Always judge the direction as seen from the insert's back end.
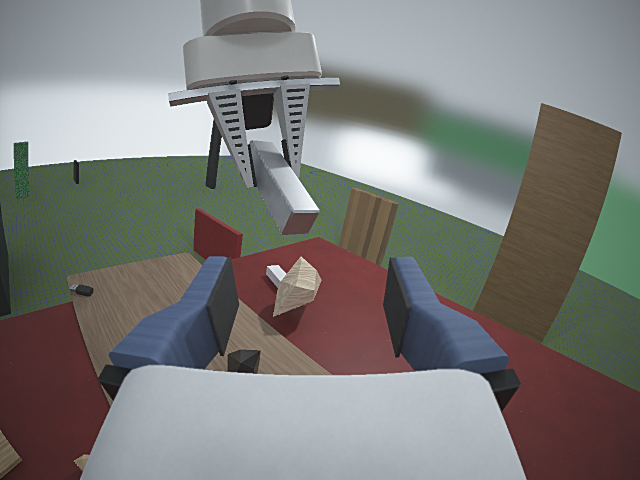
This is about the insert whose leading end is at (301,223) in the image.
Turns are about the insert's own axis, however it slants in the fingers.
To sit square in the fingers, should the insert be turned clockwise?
yes
